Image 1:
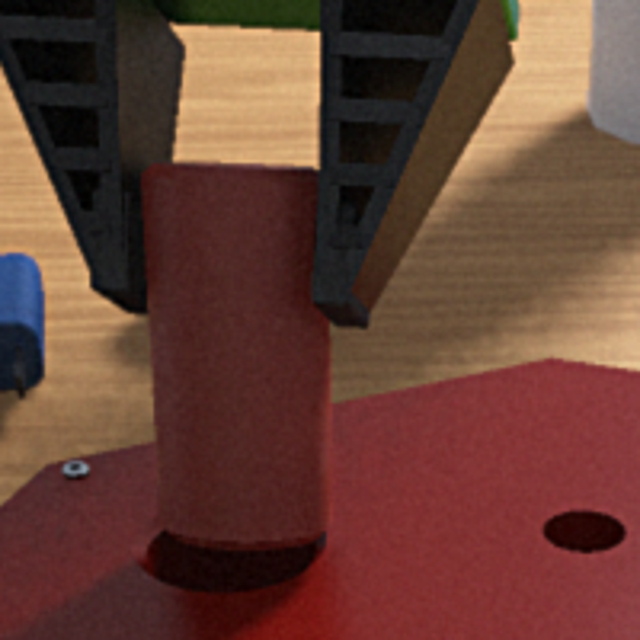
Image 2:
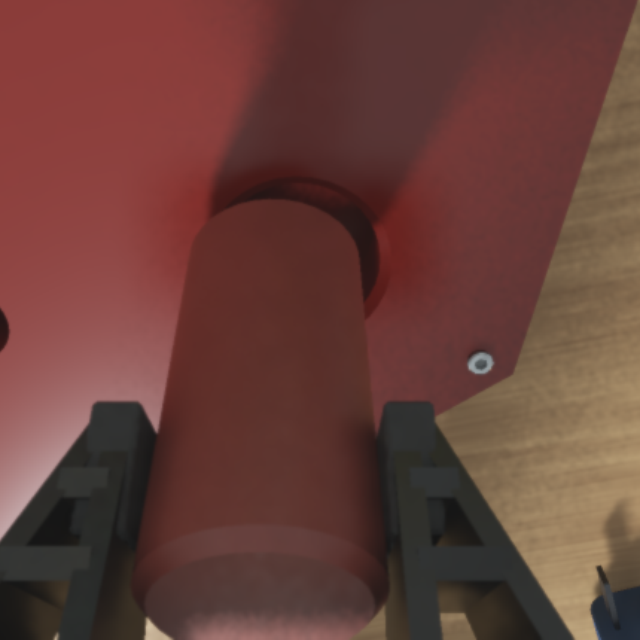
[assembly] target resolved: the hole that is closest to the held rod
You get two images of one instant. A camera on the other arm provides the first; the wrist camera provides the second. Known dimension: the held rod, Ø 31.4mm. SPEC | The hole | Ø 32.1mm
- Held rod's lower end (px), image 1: (246, 532)
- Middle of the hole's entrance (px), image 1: (230, 541)
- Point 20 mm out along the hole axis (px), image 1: (219, 443)
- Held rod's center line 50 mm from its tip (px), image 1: (237, 241)
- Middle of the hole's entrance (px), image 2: (298, 265)
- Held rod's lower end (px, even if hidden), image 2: (274, 259)
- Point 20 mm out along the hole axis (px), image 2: (295, 317)
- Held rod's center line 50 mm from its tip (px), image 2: (264, 514)
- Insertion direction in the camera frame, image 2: [0.00, -0.34, 0.94]
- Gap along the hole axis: 4 mm
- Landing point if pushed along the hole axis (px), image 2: (275, 250)
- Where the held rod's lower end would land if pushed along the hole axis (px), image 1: (248, 552)
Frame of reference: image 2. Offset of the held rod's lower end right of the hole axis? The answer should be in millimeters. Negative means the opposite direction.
-4
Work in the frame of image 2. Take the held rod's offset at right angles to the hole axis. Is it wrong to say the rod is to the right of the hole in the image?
Yes
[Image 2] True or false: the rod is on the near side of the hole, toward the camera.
True
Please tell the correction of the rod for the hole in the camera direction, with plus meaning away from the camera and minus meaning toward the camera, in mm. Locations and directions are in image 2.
+3 mm
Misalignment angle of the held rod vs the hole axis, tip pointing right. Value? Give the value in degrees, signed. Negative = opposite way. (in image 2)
-2
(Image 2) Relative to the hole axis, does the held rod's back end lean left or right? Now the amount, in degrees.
Right, 2°
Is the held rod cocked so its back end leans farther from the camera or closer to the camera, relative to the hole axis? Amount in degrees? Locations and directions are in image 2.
Farther, 17°
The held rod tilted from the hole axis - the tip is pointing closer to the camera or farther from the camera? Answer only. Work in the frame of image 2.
Closer
